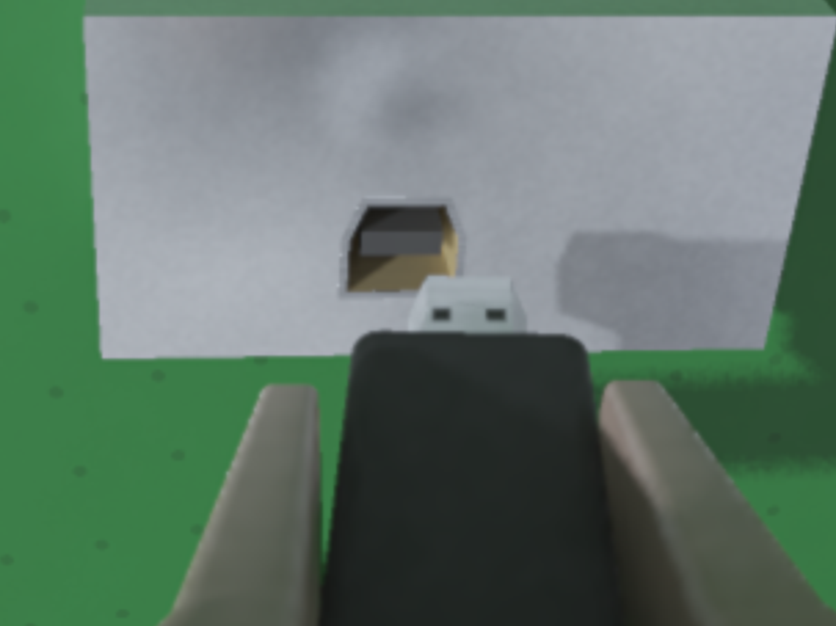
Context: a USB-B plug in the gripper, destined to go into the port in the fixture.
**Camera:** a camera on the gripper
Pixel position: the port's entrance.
(403, 248)
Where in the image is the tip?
(467, 322)
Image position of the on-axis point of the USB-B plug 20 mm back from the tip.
(467, 485)
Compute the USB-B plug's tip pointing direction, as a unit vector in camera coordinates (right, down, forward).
[0.08, -0.48, 0.87]
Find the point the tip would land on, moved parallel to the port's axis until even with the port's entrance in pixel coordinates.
(436, 206)
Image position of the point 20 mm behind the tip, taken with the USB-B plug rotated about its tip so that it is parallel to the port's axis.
(517, 512)
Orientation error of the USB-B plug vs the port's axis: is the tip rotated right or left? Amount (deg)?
7° right
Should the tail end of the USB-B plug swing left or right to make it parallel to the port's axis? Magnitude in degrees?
7° right
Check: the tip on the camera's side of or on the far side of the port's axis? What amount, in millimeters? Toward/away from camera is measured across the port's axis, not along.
3.1 mm to the camera's side
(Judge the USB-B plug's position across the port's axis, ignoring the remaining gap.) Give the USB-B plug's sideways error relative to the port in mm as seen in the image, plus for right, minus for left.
+3.3 mm
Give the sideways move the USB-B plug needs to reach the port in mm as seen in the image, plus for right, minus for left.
-3.3 mm
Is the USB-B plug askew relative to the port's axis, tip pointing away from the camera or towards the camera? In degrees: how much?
8° away
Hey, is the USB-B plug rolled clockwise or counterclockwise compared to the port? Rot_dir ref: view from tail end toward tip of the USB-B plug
Counterclockwise
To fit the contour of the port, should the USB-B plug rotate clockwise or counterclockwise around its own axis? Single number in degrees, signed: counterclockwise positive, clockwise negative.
-3
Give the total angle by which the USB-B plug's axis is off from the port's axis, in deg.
10
